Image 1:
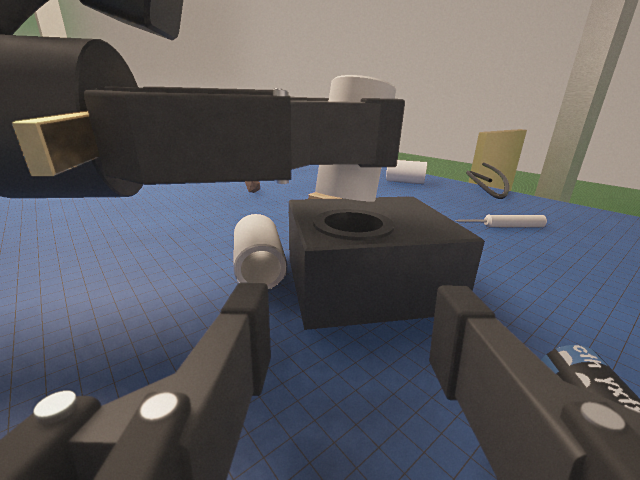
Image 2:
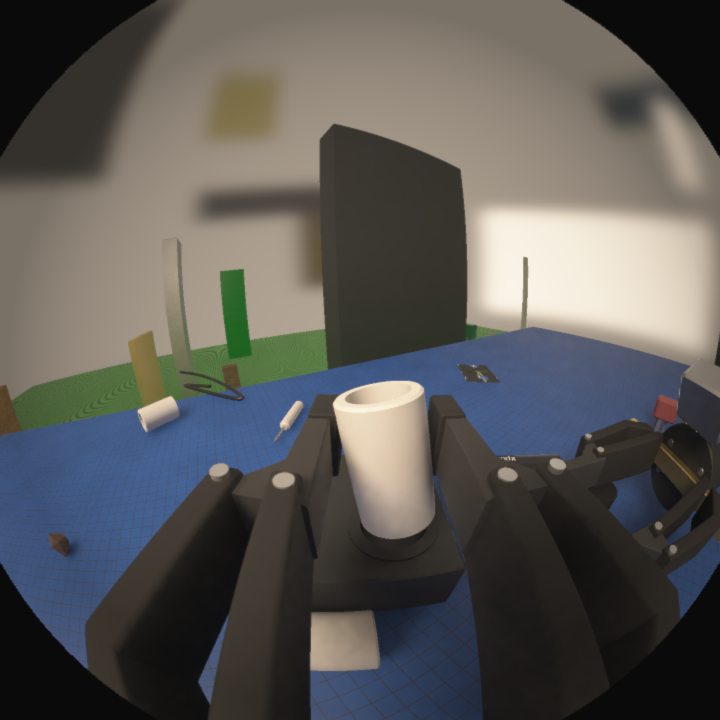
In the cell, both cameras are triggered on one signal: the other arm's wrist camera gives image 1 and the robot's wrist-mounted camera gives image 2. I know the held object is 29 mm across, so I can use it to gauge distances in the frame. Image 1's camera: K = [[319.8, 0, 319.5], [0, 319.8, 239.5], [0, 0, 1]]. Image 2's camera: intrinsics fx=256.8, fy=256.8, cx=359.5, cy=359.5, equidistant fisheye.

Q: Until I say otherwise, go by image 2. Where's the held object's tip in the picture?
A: (397, 512)
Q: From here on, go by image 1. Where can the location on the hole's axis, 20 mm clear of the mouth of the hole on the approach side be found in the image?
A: (356, 181)
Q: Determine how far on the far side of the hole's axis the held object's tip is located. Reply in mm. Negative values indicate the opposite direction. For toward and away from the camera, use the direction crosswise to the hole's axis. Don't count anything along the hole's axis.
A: -1.7
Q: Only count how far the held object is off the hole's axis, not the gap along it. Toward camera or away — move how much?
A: 1.7 mm away from the camera.
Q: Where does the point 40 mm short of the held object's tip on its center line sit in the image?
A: (360, 107)
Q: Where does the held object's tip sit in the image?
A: (345, 195)
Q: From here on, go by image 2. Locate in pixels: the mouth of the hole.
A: (393, 522)
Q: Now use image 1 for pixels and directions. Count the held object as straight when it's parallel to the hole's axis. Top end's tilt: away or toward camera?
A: away
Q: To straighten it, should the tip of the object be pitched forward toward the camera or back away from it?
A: The tip should be pitched back away from the camera.
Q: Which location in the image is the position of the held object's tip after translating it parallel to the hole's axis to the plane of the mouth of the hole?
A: (343, 222)
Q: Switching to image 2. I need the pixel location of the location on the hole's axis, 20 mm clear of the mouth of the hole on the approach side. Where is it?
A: (396, 492)
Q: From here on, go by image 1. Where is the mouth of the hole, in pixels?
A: (353, 221)
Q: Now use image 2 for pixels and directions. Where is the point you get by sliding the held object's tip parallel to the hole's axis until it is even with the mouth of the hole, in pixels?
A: (395, 531)
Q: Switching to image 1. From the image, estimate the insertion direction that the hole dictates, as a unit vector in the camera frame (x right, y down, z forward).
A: [-0.02, 0.92, 0.40]
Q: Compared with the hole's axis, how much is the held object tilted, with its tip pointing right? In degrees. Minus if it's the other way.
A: -6
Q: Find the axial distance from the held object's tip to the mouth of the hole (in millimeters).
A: 13.4 mm
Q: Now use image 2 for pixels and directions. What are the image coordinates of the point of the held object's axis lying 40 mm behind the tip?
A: (382, 421)
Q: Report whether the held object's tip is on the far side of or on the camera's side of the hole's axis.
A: Camera's side
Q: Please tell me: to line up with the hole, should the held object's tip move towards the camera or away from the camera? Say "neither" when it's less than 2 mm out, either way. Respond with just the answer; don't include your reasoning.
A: Away
